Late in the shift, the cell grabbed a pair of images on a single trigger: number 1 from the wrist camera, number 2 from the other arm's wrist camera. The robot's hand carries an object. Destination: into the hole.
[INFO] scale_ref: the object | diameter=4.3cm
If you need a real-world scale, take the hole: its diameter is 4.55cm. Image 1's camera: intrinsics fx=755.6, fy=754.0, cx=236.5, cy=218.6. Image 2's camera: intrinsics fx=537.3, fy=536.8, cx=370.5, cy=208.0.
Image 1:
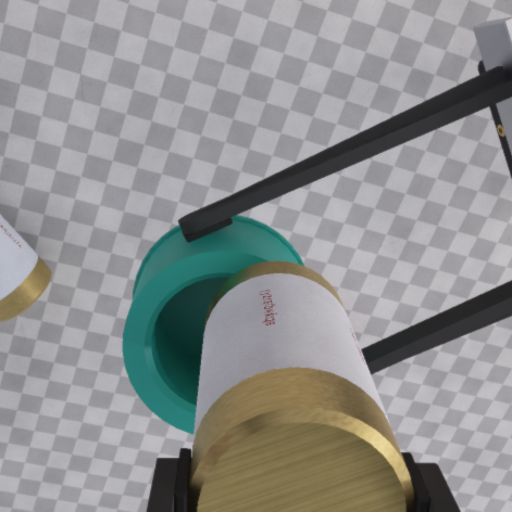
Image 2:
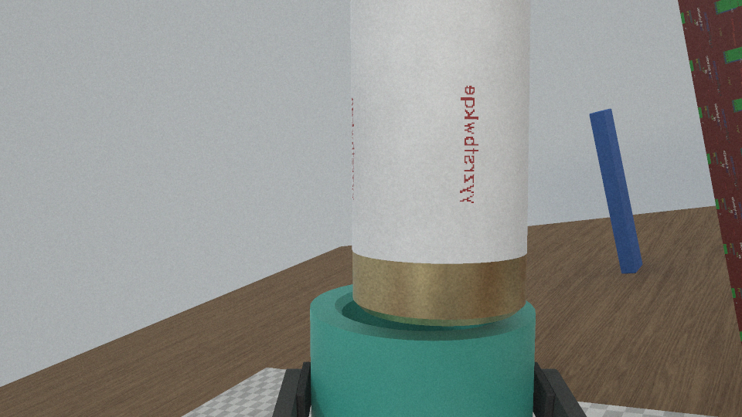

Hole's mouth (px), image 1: (223, 347)
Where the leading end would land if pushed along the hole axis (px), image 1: (274, 320)
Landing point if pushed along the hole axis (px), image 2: (437, 323)
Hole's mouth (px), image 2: (420, 303)
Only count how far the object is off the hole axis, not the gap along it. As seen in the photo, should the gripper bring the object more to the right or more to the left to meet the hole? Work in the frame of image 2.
It should bring it more to the left.
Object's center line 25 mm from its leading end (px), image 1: (280, 360)
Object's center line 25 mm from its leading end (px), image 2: (438, 205)
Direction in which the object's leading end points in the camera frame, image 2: [0.00, 1.00, 0.07]
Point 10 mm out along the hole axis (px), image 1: (223, 360)
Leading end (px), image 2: (437, 304)
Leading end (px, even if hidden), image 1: (275, 325)
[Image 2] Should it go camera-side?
No.
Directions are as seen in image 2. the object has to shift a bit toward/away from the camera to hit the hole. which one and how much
away, 18 mm
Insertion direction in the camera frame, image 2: [0.00, 1.00, 0.09]
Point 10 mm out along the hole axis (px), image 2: (420, 269)
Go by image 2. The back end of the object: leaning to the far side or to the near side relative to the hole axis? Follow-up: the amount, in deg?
1° to the far side
